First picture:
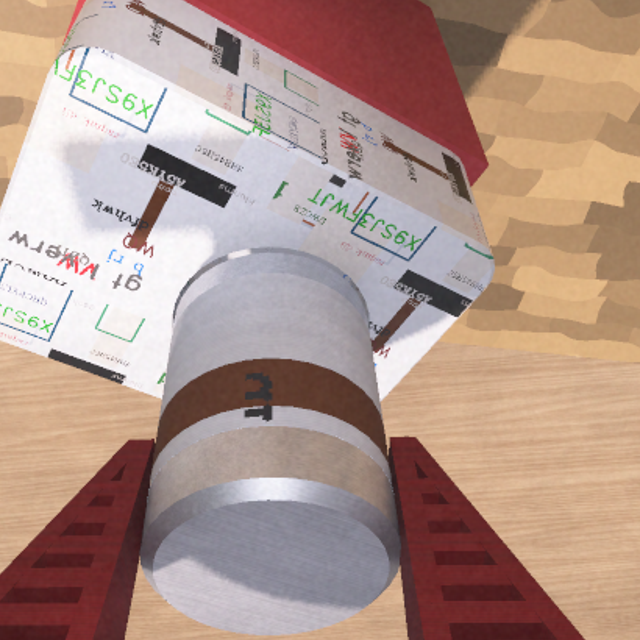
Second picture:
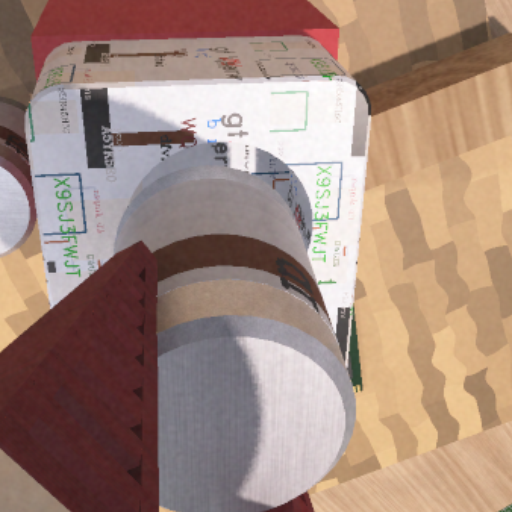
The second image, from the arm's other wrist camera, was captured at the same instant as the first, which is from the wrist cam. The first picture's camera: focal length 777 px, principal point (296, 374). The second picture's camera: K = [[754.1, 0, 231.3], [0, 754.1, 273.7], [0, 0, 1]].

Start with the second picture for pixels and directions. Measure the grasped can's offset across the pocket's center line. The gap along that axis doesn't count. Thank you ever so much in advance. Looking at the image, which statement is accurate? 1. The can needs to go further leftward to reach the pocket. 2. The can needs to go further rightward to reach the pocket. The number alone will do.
2
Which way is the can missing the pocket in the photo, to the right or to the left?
It's missing it to the left.
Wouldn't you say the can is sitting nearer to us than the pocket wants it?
No
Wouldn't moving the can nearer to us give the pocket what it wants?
Yes
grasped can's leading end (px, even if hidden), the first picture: (271, 328)
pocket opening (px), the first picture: (271, 328)
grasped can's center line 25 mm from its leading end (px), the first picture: (271, 420)
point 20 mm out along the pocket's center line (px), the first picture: (269, 401)
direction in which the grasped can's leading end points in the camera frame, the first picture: [-0.03, -0.67, 0.74]
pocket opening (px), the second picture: (219, 232)
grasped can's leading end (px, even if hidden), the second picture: (207, 247)
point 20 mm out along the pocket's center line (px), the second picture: (231, 281)
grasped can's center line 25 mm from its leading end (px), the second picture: (214, 314)
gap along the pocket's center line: 3.5 mm
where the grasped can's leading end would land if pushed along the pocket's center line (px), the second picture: (206, 239)
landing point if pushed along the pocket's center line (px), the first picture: (271, 316)
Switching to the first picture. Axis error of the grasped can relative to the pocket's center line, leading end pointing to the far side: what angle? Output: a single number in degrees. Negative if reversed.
+2
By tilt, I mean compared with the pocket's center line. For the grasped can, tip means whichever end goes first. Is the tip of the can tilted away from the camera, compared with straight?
Yes
